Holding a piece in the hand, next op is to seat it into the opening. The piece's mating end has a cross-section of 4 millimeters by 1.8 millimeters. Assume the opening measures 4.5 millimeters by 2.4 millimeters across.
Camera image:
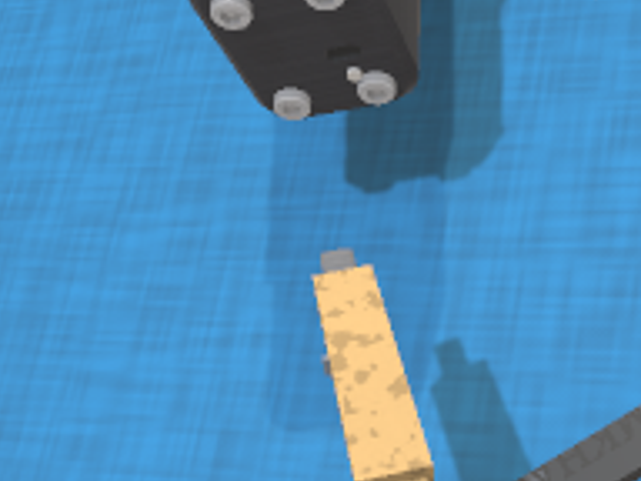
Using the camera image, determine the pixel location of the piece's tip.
(336, 255)
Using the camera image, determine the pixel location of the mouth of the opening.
(343, 53)
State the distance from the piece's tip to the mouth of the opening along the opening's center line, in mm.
29.0 mm
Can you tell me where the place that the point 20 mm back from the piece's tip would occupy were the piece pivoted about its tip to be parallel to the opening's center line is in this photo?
(330, 412)
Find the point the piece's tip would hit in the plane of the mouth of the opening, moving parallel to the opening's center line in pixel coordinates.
(344, 53)
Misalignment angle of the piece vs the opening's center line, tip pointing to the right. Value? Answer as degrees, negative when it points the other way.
-12
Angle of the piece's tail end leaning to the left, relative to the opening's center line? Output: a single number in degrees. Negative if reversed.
-12
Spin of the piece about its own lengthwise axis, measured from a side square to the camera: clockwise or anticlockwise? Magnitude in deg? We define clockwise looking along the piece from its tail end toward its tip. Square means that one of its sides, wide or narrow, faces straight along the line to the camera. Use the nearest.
Hard to tell from this view: probably between 15° clockwise and 22° anticlockwise. A closer look or another angle would help.
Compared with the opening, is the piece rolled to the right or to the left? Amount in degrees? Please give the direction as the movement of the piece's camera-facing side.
Hard to tell from this view: probably between 9° left and 28° right. A closer look or another angle would help.
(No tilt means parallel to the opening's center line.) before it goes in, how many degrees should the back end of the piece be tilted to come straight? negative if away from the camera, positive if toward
-16°
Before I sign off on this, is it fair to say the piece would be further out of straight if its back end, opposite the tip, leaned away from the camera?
No
